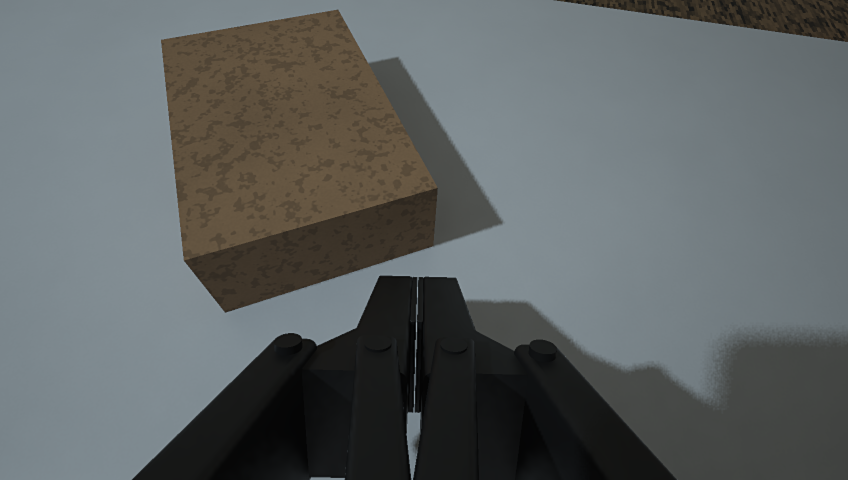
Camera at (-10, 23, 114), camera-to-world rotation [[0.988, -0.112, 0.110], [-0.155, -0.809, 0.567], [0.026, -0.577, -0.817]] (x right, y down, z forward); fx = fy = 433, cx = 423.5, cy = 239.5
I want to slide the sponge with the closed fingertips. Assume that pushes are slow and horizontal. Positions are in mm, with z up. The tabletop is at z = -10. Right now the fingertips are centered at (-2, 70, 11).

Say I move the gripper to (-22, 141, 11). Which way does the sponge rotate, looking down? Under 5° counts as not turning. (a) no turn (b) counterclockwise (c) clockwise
b

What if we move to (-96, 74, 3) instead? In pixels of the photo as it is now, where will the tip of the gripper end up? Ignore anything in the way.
(48, 366)

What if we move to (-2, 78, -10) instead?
(412, 322)
